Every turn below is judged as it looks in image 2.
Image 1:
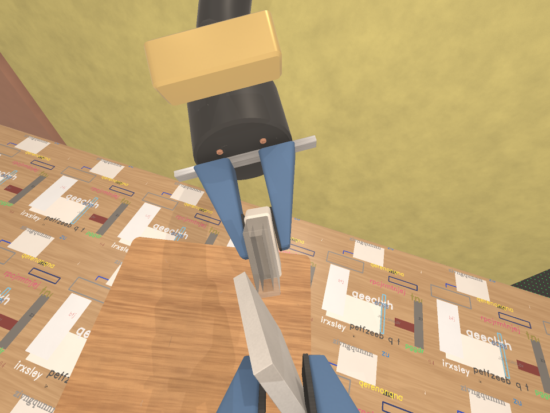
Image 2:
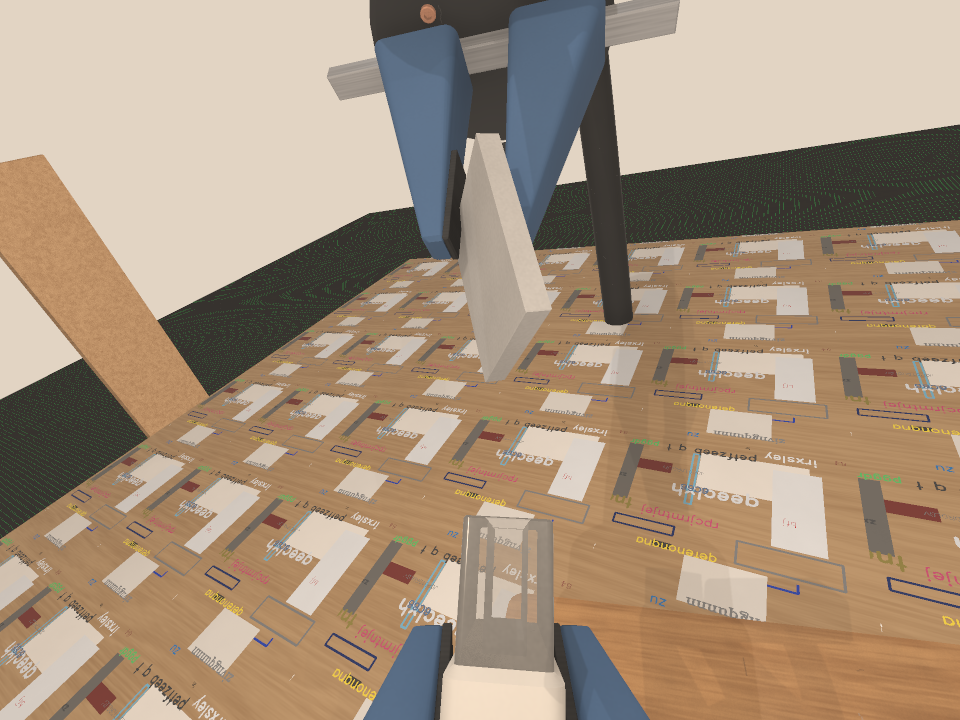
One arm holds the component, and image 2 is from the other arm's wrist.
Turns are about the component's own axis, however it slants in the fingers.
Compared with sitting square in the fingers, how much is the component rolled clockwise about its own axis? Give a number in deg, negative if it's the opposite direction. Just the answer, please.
+26
